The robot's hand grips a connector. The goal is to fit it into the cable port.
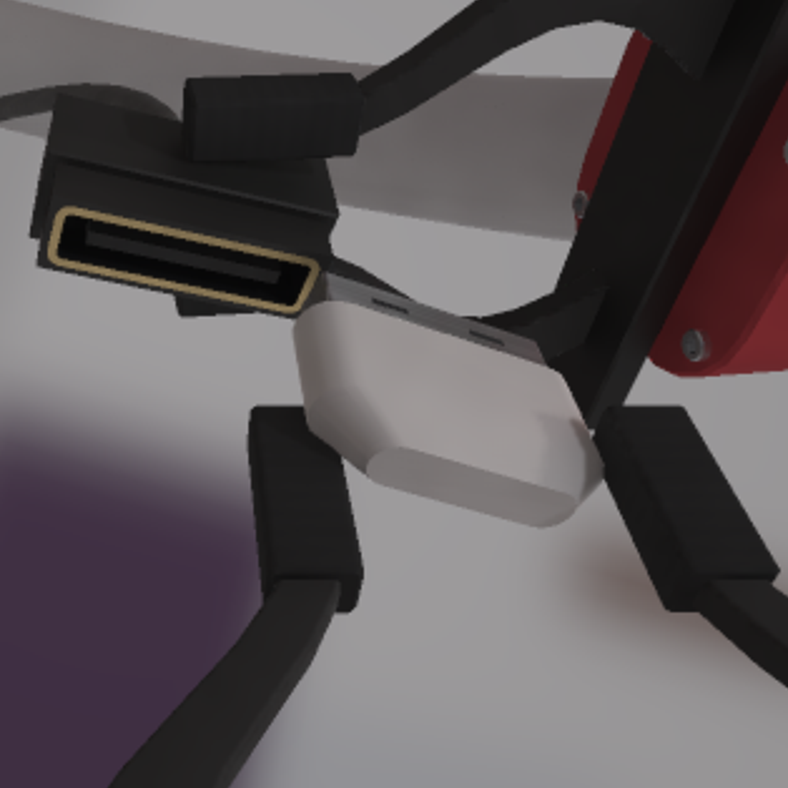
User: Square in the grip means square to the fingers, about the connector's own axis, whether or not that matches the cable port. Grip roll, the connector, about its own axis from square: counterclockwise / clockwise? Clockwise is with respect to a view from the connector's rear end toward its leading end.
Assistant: Clockwise
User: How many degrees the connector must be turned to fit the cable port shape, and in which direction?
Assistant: 7° counterclockwise
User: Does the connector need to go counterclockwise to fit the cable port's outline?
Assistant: Yes
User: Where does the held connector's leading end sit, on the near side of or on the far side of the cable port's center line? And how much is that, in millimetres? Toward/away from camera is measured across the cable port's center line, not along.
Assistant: Far side, 14 mm
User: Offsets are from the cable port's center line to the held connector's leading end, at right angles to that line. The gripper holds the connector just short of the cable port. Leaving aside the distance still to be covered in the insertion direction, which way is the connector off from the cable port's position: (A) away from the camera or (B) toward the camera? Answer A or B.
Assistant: A
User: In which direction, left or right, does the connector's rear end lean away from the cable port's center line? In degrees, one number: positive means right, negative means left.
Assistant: 0
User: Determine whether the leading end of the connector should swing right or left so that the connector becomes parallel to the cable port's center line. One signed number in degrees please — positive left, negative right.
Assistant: 0
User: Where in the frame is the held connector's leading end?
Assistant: (420, 324)
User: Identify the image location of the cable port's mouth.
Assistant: (184, 261)
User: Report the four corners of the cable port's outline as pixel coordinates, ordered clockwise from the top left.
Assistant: (65, 212), (312, 266), (294, 307), (54, 257)
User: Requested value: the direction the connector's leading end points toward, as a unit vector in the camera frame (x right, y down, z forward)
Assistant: [-0.01, -0.64, 0.77]
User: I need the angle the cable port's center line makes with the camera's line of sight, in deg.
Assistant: 36°
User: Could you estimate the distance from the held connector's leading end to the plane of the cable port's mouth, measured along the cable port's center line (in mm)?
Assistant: 4 mm
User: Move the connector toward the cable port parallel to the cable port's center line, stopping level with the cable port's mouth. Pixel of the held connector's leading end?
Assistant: (413, 306)
